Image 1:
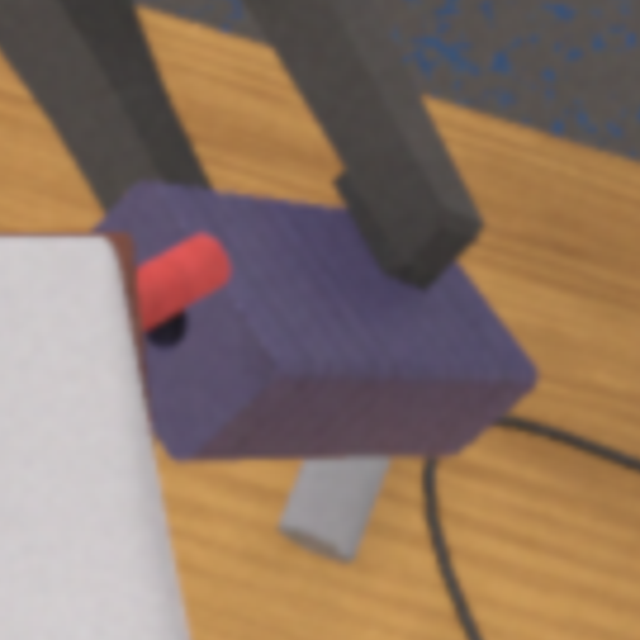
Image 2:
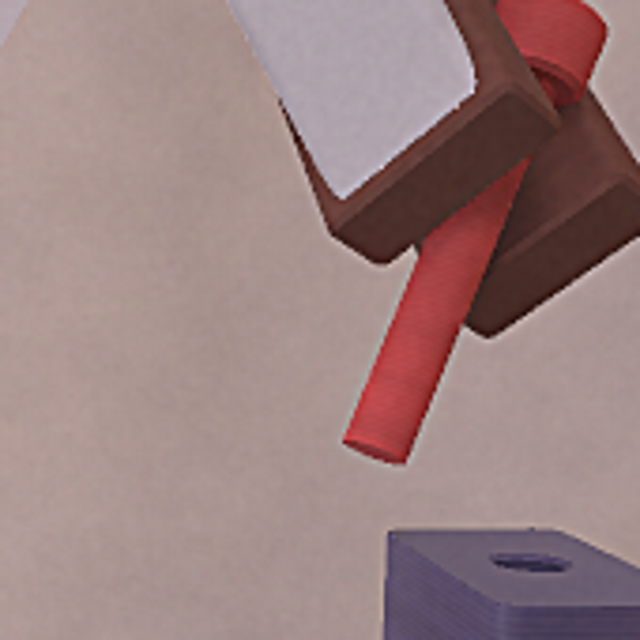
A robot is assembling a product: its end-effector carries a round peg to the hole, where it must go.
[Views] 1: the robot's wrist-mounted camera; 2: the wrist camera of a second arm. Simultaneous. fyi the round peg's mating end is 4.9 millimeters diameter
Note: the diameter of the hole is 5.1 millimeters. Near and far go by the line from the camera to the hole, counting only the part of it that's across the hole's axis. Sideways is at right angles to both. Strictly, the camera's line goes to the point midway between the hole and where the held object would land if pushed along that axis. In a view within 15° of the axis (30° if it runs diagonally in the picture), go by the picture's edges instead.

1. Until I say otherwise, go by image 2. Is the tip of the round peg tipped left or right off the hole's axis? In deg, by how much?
Left, 18 degrees
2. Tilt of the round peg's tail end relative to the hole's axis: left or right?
Right
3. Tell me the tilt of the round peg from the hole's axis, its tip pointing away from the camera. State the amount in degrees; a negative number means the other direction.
-21
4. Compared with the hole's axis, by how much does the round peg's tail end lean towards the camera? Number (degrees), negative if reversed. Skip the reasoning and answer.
-21
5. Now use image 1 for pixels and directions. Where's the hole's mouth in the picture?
(162, 322)
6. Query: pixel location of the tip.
(208, 261)
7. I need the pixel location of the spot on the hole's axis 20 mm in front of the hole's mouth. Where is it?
(29, 314)
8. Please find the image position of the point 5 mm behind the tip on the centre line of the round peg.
(170, 283)
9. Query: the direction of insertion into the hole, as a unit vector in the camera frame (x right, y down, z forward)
[0.63, 0.01, 0.78]
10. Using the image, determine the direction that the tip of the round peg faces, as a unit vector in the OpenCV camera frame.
[0.71, -0.41, 0.58]
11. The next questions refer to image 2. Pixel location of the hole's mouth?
(530, 562)
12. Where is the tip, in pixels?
(373, 452)
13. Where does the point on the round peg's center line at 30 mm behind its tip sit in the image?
(519, 98)
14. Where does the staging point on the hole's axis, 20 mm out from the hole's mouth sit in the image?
(546, 294)
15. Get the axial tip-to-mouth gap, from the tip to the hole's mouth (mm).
8.0 mm
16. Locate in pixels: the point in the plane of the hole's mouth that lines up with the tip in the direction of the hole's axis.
(369, 554)
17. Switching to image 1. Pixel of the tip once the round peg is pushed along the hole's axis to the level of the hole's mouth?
(257, 265)
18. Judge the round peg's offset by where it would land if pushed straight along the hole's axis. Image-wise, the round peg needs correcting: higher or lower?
Lower
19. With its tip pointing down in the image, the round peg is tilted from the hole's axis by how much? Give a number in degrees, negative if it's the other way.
-25
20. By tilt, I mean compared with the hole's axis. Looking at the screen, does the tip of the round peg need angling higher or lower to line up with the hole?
Lower
